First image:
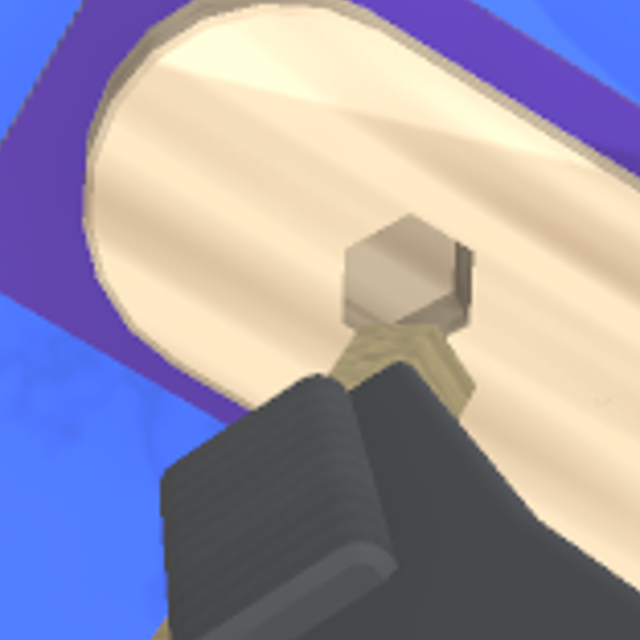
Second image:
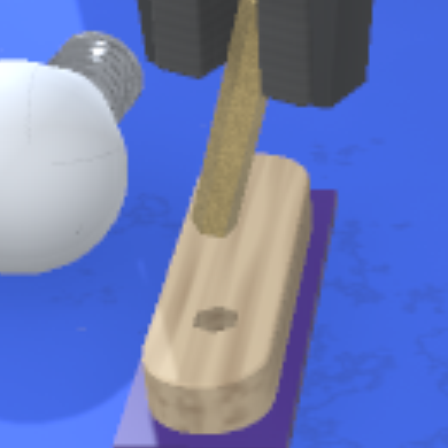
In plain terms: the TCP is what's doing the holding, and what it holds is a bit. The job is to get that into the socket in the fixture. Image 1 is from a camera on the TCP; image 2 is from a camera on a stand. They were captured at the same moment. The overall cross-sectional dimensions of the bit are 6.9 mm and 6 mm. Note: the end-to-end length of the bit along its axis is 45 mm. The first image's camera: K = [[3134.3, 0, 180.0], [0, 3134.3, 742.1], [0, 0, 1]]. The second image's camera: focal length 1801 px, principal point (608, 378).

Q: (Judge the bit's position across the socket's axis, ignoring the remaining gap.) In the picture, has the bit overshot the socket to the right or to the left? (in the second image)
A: It has overshot to the right.
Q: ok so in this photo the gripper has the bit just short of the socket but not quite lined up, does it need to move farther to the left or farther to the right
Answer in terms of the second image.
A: farther to the left
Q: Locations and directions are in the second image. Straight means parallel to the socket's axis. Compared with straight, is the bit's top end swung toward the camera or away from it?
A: The top end is swung toward the camera.
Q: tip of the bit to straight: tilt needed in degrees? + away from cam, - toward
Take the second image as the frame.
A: -14°
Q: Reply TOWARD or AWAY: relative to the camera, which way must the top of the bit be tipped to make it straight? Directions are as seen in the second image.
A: AWAY
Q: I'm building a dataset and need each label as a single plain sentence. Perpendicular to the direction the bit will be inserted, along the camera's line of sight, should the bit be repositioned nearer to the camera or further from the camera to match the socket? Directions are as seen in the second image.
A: It should be repositioned further from the camera.
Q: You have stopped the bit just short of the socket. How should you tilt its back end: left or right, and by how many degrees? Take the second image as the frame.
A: Left, 13°
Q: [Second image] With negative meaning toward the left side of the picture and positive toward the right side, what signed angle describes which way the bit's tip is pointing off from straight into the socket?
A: -13°
